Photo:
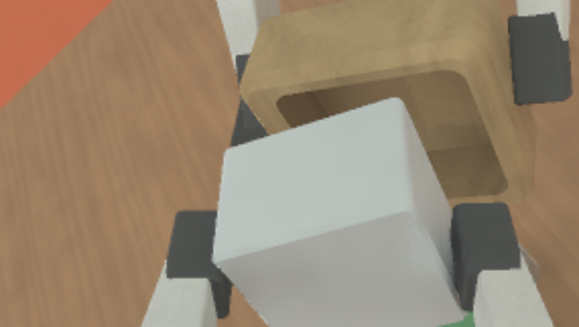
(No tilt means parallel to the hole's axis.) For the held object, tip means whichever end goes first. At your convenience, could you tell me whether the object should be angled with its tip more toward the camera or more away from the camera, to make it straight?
Toward
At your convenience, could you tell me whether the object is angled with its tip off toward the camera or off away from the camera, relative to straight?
Away
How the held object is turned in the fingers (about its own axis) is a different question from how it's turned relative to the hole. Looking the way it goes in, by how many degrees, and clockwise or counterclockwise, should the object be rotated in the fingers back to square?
It should be rotated 21° clockwise back to square.
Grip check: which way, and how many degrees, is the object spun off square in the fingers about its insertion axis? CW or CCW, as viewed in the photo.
CCW 21°
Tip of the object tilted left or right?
Left
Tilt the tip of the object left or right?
Right
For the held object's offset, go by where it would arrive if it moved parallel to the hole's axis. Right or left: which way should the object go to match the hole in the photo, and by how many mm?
Right, 8.3 mm
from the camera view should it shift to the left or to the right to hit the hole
to the right
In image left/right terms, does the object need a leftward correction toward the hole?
No
